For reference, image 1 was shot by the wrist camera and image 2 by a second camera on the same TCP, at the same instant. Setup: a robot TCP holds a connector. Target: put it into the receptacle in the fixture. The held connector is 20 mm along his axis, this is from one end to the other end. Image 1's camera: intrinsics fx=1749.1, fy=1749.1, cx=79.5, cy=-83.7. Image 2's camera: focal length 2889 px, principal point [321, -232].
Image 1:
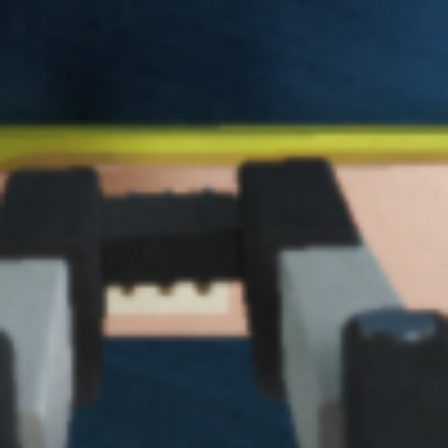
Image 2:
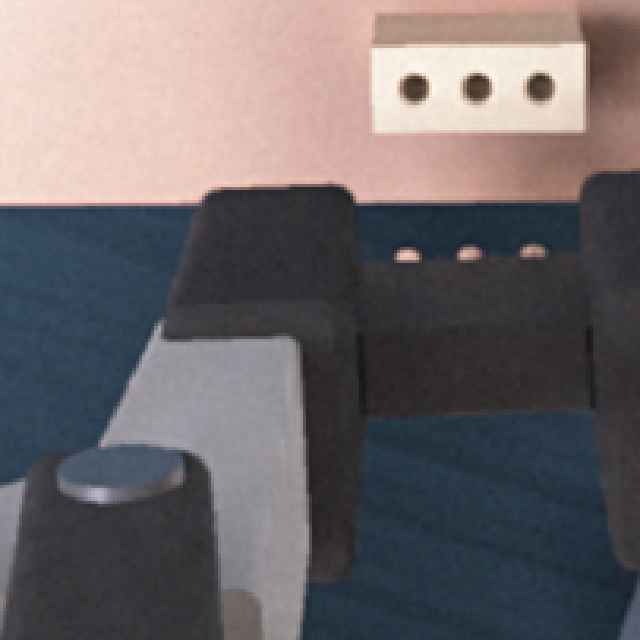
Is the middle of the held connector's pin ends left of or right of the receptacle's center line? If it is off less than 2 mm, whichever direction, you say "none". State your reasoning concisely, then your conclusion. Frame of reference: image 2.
Leading end at [470, 260], receptacle at [478, 88]
Gap along the axis ≈ 1.5 mm
Pushed straight in, it lands at [470, 252]
Its miss has a component of 7.3 px left
Scale that way ≈ 17.89 px/mm
Offset = 7.3 / 17.89 = 0.4 mm
Answer: none
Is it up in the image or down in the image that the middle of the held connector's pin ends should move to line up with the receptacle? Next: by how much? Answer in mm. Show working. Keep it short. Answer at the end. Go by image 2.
Leading end at [470, 260], receptacle at [478, 88]
Gap along the axis ≈ 1.5 mm
Pushed straight in, it lands at [470, 252]
Its miss has a component of 164.0 px down in the image
Scale that way ≈ 17.58 px/mm
Offset = 164.0 / 17.58 = 9.3 mm
Answer: 9.3 mm up
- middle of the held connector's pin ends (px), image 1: [169, 194]
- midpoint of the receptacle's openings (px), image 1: [164, 288]
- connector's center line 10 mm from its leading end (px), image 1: [170, 225]
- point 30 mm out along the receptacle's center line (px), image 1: [168, 413]
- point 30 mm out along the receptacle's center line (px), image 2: [489, 233]
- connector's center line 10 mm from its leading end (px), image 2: [473, 313]
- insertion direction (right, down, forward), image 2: [0.04, -0.11, 0.99]
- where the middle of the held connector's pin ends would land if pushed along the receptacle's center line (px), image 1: [169, 190]
